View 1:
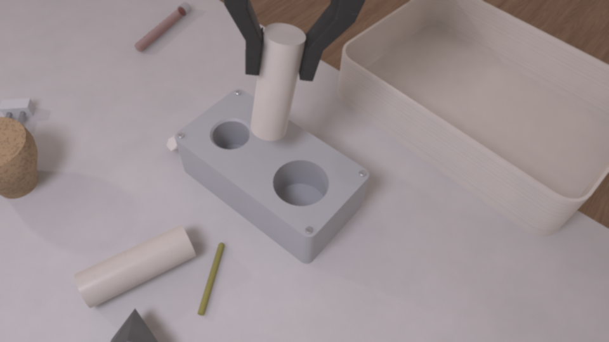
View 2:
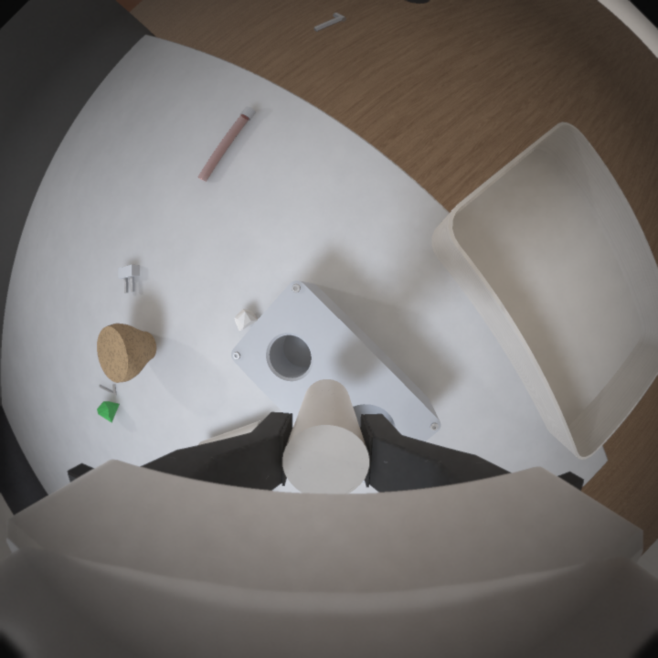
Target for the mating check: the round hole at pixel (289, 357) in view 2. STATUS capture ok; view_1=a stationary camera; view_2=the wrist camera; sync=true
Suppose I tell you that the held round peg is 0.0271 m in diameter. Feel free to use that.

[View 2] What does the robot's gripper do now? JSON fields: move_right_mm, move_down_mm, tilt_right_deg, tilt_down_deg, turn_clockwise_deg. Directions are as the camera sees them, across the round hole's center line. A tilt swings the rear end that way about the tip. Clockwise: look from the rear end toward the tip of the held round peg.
{"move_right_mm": -30.7, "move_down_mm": -19.5, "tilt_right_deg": -9, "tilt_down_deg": 8, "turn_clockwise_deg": 0}
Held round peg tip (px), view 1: x=268, y=128
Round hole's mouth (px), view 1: x=230, y=133
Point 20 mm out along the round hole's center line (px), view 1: x=228, y=116
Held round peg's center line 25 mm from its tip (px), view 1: x=272, y=102
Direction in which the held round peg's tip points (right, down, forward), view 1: [-0.19, 0.69, 0.70]
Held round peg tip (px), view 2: x=326, y=401
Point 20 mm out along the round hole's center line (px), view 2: x=279, y=364
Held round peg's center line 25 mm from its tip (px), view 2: x=326, y=413
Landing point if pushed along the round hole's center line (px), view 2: x=333, y=387
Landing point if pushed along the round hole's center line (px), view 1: x=269, y=150
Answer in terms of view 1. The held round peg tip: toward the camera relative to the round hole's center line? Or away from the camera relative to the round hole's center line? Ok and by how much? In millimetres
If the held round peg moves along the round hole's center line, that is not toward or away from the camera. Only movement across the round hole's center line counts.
21 mm toward
